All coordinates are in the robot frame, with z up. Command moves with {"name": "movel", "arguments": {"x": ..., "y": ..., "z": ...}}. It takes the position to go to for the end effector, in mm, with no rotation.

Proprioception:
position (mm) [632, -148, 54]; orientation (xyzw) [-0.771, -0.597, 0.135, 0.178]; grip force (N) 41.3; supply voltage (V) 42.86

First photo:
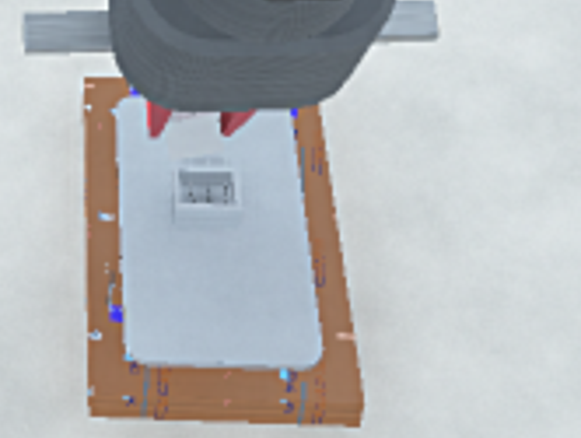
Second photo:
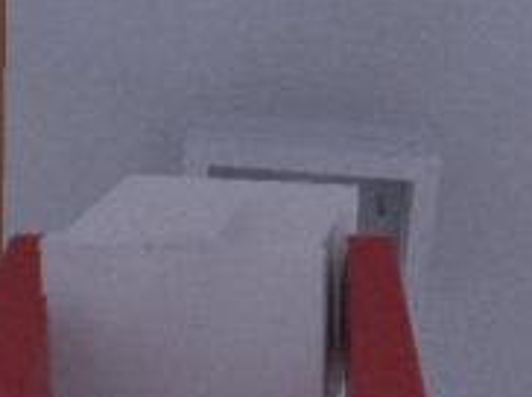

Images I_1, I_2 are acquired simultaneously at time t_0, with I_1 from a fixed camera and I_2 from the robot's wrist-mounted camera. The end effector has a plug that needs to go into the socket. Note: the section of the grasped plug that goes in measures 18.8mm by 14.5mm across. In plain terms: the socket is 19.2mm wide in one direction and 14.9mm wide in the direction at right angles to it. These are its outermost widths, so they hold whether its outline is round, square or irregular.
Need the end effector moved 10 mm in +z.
{"name": "movel", "arguments": {"x": 632, "y": -148, "z": 64}}
